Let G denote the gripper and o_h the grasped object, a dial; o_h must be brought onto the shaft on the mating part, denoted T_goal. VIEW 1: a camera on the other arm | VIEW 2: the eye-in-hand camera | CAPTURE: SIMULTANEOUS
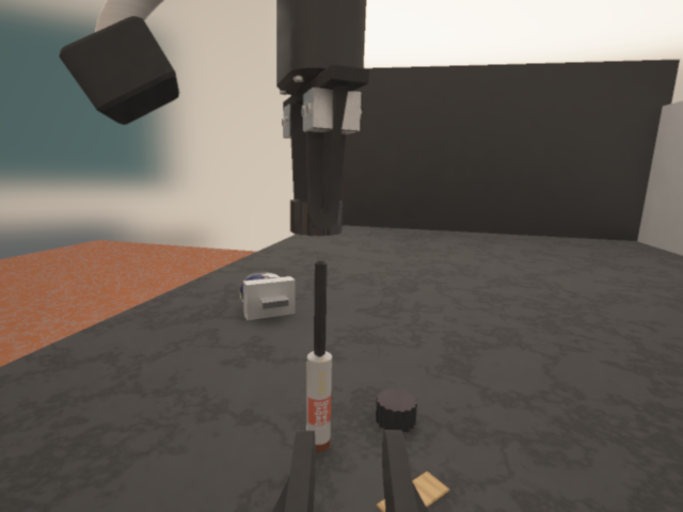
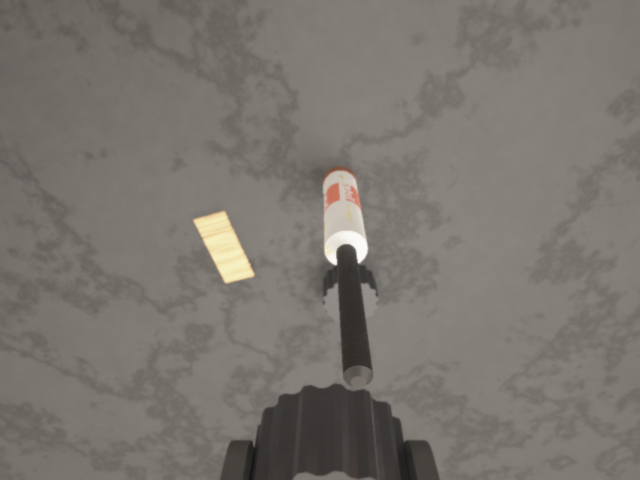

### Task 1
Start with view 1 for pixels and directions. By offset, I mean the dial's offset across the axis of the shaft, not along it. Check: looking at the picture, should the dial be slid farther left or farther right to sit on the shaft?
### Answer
Farther right

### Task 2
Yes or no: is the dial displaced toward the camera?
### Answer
Yes
